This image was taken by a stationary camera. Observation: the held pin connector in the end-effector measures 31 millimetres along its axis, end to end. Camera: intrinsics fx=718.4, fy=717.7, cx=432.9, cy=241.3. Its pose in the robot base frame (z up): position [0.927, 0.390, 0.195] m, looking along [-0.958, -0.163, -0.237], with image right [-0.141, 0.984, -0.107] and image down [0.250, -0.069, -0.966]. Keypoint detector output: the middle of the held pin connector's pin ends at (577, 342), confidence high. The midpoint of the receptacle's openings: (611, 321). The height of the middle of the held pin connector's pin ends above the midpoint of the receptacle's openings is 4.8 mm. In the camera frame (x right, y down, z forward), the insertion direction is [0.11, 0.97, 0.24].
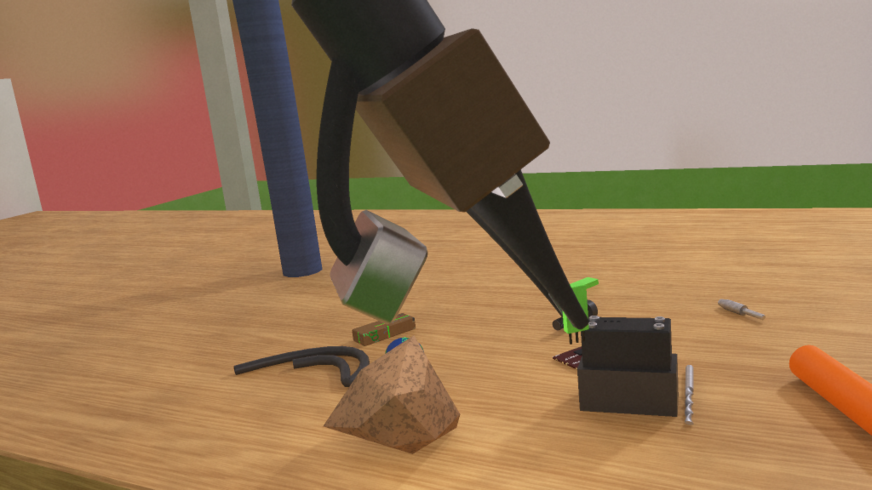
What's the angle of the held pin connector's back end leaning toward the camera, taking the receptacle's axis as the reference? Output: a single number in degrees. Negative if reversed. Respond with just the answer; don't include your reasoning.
1.5

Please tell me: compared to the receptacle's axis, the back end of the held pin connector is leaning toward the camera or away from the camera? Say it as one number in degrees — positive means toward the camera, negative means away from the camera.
1.5

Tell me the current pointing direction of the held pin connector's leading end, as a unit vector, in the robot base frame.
[-0.03, 0.01, -1.00]

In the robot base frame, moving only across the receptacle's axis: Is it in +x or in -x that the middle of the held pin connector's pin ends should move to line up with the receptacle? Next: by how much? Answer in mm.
40 mm -x

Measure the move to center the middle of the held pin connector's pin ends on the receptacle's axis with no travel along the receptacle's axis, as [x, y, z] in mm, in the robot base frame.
[-39.8, 20.5, 0.0]

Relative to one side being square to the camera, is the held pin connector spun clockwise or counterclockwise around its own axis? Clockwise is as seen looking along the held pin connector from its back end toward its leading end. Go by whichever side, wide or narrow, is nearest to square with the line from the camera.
Counterclockwise

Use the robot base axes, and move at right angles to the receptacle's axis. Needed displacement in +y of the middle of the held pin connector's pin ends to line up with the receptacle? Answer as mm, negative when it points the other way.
21

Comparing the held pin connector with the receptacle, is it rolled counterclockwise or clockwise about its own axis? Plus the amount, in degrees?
Hard to tell from this view: probably between 28.0 deg counterclockwise and 56.0 deg counterclockwise. I'd look again from closer, or from another side.

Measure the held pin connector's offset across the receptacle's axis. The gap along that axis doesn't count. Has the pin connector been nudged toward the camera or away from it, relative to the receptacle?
Toward it

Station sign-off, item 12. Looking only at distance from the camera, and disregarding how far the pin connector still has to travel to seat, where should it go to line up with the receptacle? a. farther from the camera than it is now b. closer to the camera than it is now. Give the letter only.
a

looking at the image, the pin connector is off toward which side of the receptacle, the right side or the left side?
the left side

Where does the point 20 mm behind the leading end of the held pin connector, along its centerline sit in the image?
(574, 305)

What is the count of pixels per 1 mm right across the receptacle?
1.9

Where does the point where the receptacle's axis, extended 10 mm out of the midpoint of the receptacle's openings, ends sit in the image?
(610, 304)

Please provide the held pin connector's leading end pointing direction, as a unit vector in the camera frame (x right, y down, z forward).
[0.12, 0.96, 0.26]

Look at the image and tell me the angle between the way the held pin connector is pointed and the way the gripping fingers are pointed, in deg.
28.1

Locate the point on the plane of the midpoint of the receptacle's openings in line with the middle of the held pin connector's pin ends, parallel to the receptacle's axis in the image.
(577, 351)
